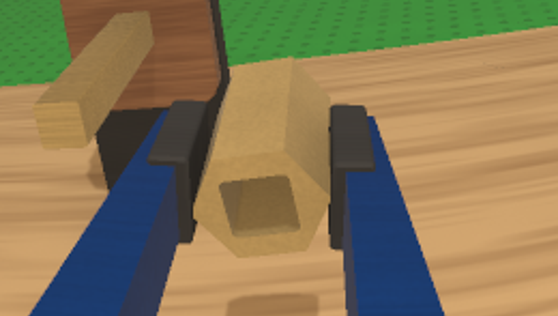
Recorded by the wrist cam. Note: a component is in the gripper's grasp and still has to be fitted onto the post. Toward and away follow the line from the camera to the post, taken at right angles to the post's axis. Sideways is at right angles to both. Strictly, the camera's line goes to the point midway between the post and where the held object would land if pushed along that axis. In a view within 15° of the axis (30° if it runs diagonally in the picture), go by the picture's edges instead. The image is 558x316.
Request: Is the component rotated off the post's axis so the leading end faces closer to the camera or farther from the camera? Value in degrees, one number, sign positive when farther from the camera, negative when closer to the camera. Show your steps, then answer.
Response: Leading end at (273, 104)
30 mm back along its center line: (260, 202)
If it were straight, that would be at (262, 188)
The difference has a component of 13.8 px farther from the camera
At about 6.2 px/mm, that's 13.8 / 6.2 = 2.2 mm
Its back end leans asin(2.2 / 30) = 4° that way, so its leading end points closer to the camera
So: -4

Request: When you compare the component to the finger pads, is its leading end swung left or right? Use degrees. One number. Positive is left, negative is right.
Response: -1

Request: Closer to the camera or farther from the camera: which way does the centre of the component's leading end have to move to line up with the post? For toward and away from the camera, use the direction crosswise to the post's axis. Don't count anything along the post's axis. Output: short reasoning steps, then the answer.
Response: Leading end at (273, 104), post at (59, 126)
Gap along the axis ≈ 0.9 mm
Pushed straight on, it lands at (274, 102)
Its miss has a component of 114.9 px closer to the camera
Scale that way ≈ 4.86 px/mm
Offset = 114.9 / 4.86 = 23.6 mm
So: farther

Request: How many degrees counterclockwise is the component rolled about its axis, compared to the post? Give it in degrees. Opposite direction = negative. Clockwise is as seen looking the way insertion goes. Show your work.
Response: Across its leading end, its midline runs from (222, 111) to (326, 96)
Matched to the post, that would run from (221, 109) to (327, 99)
So it's rolled about 4° counterclockwise
So: 4

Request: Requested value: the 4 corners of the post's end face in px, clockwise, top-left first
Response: (31, 104), (77, 101), (88, 147), (42, 149)

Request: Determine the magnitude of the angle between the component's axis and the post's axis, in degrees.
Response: 4
